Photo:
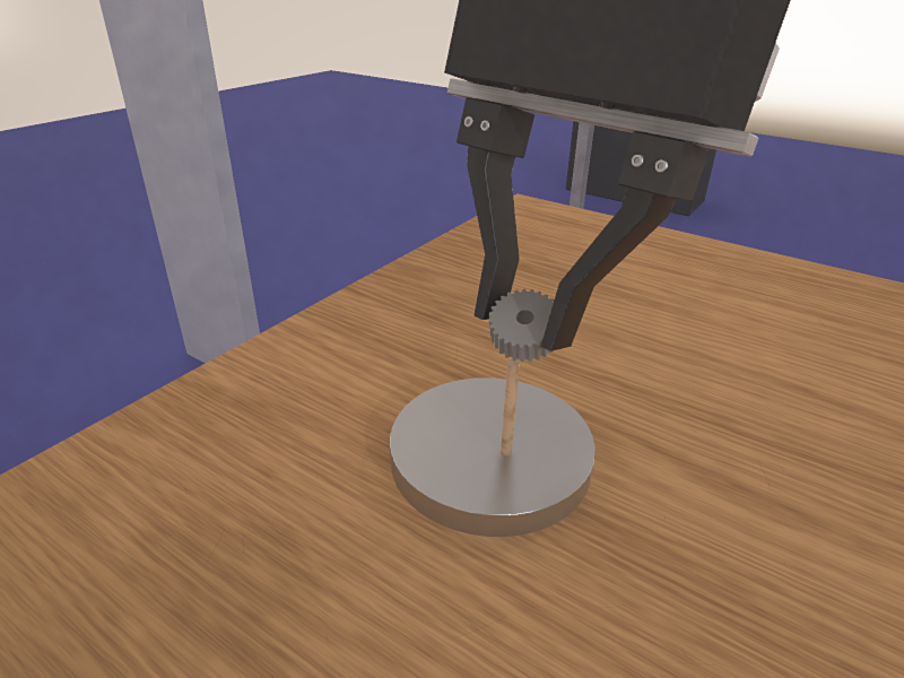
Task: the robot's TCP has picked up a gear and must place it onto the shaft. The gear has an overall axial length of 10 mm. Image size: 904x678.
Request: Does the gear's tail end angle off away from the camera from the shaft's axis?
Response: No
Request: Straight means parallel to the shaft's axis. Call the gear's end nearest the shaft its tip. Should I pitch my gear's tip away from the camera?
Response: No.
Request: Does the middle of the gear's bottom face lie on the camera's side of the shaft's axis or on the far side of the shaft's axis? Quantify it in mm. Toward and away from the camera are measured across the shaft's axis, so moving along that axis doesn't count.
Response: Camera's side, 2 mm
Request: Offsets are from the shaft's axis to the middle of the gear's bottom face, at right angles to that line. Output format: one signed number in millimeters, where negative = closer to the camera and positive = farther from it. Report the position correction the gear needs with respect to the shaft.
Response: 2
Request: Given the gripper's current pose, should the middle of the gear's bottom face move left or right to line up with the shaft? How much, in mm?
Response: Left, 4 mm
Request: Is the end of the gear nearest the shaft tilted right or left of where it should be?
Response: right
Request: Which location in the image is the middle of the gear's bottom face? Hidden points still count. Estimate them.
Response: [525, 332]
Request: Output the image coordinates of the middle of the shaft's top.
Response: [513, 362]
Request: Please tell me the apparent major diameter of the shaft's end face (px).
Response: 12 px
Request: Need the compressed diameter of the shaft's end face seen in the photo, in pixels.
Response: 7 px
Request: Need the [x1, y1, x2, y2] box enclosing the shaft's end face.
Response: [507, 359, 519, 366]
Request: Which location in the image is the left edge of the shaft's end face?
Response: [507, 362]
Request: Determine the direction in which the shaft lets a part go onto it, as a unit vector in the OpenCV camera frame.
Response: [-0.02, 0.85, 0.53]
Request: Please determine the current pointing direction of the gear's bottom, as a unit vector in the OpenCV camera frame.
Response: [0.12, 0.57, 0.81]
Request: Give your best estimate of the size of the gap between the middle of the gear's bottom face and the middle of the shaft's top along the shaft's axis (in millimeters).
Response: 16 mm
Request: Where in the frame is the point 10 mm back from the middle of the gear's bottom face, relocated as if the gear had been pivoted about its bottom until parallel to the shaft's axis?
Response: [527, 310]
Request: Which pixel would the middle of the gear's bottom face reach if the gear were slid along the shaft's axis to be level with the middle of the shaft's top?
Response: [522, 366]
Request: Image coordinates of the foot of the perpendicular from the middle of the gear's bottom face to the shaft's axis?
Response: [516, 328]
